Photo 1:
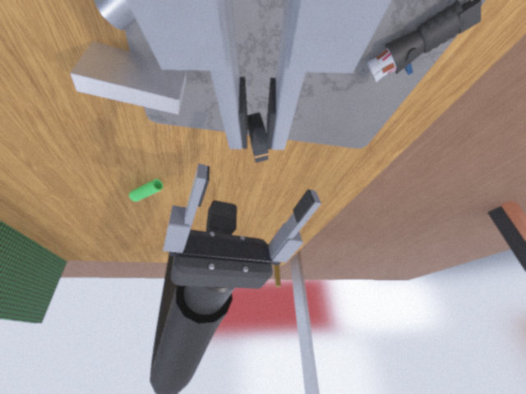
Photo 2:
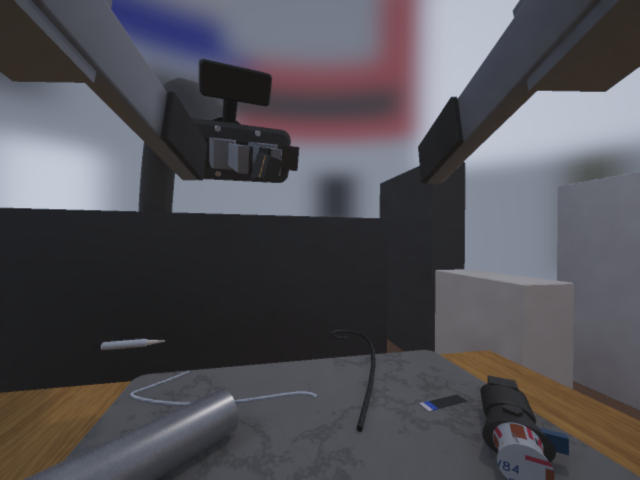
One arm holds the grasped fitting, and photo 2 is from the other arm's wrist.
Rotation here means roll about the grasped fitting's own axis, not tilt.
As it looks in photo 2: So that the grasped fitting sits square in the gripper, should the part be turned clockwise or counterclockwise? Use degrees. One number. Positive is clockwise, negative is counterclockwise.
-14
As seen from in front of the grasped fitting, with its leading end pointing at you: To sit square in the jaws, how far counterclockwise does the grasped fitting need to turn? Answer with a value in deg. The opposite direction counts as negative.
14
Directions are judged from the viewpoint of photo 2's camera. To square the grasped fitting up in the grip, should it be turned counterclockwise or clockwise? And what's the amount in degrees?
Counterclockwise, 14 degrees
